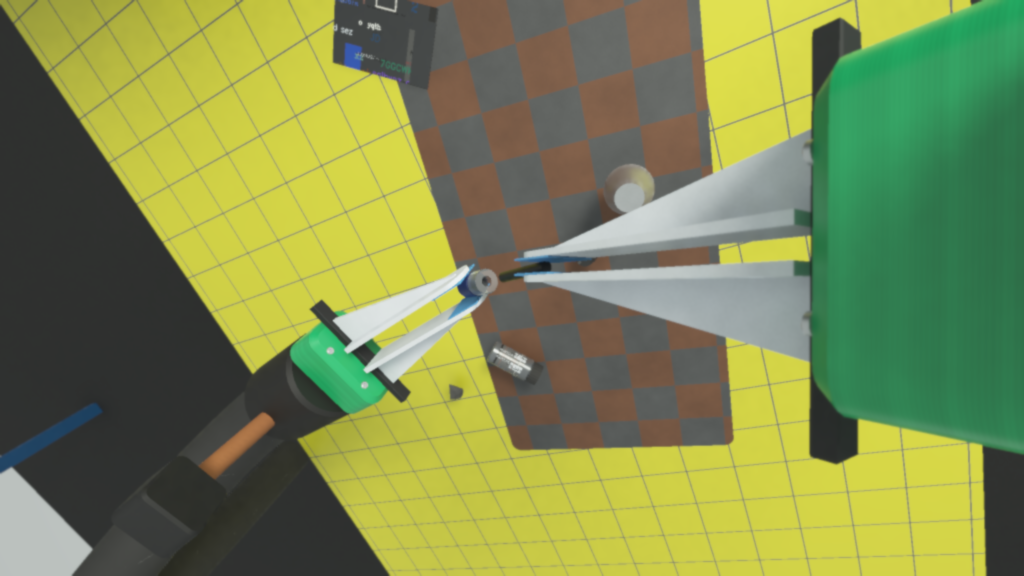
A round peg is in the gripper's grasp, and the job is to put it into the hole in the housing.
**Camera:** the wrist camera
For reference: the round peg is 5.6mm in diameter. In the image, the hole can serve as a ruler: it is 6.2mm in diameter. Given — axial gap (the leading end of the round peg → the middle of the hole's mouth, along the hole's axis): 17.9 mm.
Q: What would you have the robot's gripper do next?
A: It's lined up and straight, so guide it straight in.
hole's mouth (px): (487, 281)
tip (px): (503, 277)
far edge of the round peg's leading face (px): (507, 276)
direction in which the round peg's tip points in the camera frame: [-0.51, 0.09, 0.85]
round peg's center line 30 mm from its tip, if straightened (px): (535, 269)
